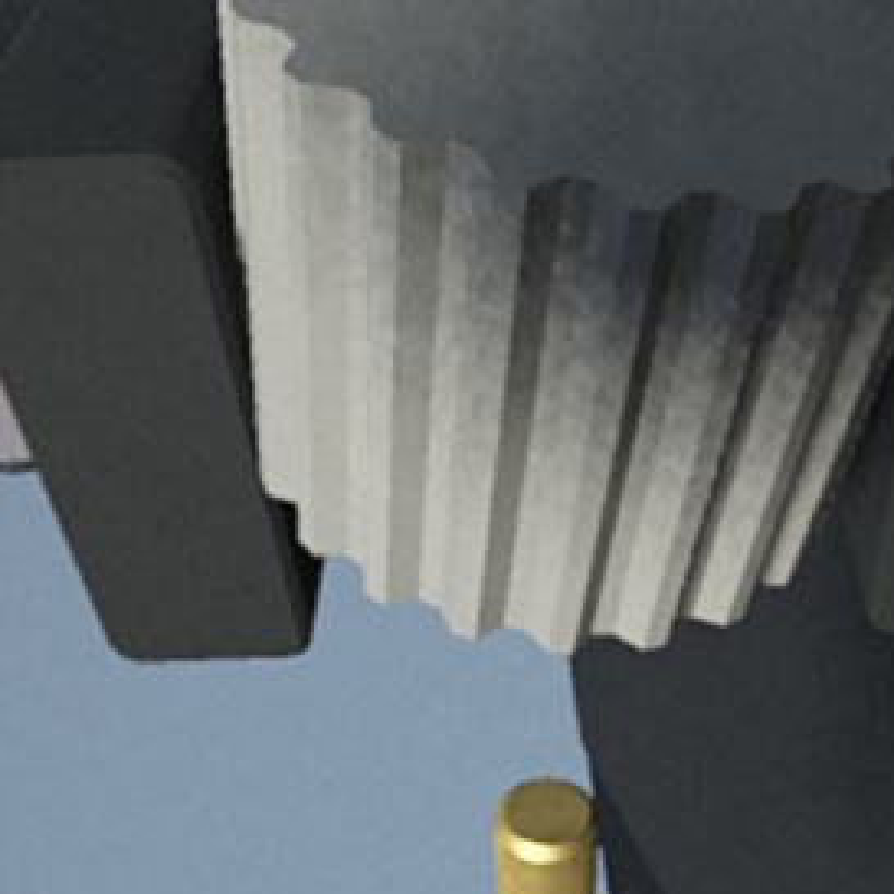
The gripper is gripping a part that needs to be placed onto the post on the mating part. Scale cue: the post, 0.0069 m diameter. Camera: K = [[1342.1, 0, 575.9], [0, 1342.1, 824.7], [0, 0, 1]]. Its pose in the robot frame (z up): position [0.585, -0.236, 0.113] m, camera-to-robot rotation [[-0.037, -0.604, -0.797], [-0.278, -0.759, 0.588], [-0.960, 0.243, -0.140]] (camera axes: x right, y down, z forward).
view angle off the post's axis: 39°
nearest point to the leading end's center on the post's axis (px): (545, 451)
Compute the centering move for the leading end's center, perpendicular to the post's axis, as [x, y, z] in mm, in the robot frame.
[0.0, -1.4, 0.5]
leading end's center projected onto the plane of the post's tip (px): (548, 794)
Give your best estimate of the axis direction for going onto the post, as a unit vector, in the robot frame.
[-1.00, 0.00, 0.05]
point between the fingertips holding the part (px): (581, 437)
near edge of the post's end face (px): (546, 846)
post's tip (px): (546, 812)
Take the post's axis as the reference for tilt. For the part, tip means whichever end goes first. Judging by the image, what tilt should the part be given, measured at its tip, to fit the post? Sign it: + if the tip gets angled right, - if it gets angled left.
7°
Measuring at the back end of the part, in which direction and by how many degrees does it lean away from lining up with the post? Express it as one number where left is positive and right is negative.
-7°
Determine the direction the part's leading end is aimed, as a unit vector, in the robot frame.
[-0.98, 0.10, 0.15]
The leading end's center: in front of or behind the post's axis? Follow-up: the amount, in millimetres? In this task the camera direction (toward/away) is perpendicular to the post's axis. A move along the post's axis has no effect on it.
1 mm behind
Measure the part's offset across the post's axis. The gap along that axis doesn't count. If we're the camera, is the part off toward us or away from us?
away from us
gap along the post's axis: 28 mm
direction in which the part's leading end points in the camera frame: [-0.14, 0.55, 0.82]
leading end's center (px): (548, 433)
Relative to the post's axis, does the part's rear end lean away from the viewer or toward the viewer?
toward
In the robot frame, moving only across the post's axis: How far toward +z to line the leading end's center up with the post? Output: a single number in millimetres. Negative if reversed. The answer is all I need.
1
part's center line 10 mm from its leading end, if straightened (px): (547, 236)
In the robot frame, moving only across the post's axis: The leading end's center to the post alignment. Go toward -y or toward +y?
-y
